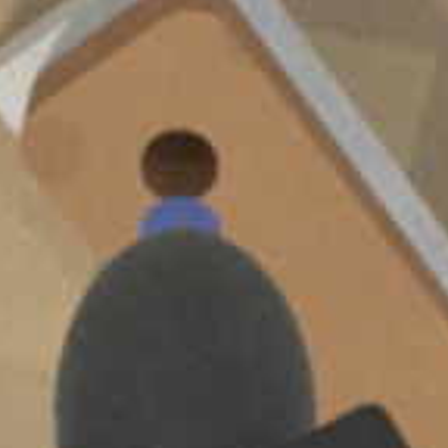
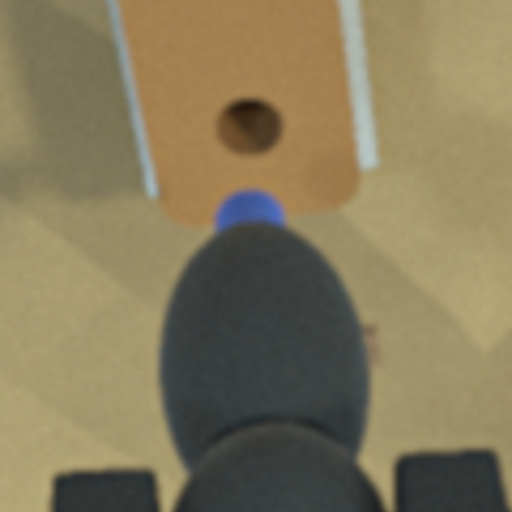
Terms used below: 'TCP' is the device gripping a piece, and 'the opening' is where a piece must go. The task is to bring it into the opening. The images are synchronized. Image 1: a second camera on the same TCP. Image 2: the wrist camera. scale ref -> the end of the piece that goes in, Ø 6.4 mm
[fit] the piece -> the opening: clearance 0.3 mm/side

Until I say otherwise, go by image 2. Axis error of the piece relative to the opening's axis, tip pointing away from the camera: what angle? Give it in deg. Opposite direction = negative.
3.0

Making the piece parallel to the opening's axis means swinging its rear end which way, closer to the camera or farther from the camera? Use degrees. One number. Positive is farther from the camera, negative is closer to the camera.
3.0

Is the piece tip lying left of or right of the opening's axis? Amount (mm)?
1 mm left

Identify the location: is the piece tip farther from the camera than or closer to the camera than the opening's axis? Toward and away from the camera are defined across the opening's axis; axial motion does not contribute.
farther
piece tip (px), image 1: (180, 232)
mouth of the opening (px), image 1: (179, 166)
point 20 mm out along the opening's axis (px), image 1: (179, 263)
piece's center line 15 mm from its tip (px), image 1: (183, 328)
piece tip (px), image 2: (249, 217)
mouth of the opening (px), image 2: (249, 127)
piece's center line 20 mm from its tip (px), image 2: (260, 335)
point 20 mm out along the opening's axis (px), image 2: (256, 233)
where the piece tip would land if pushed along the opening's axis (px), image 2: (244, 133)
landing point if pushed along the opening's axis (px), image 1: (180, 156)
